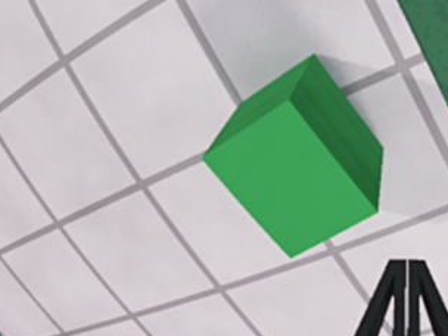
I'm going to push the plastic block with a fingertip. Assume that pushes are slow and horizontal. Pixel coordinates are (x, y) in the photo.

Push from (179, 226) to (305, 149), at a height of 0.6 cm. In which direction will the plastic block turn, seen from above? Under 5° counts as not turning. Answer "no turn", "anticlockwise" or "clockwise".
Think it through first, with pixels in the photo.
In the photo, it goes mostly right.
The center of mass is at (301, 153). Projected to the push's height, it's at (308, 133).
The push's line passes below the center of mass.
Pushing right, below the center of mass, turns it counterclockwise.
Answer: anticlockwise
